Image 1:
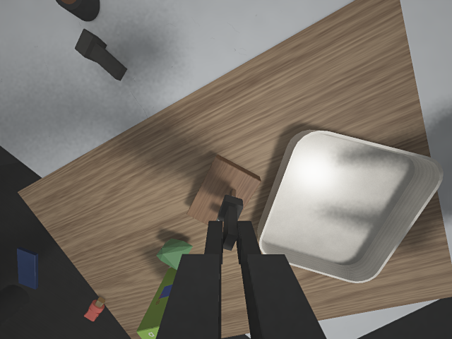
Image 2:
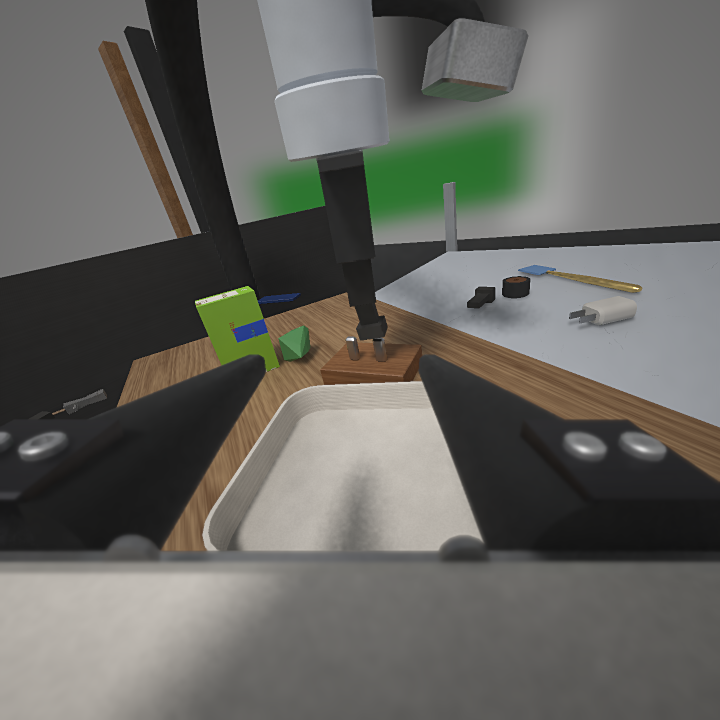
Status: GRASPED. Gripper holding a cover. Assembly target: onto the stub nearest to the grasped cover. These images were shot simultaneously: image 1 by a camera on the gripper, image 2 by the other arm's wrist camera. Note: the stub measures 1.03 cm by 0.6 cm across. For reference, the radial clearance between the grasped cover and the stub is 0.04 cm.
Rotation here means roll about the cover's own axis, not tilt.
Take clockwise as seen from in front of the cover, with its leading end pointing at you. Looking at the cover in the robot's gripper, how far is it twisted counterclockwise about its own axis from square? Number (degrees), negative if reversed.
16.8

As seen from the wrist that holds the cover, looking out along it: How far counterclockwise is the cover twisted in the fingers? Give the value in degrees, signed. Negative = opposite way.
-16.8

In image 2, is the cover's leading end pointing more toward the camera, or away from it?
Away
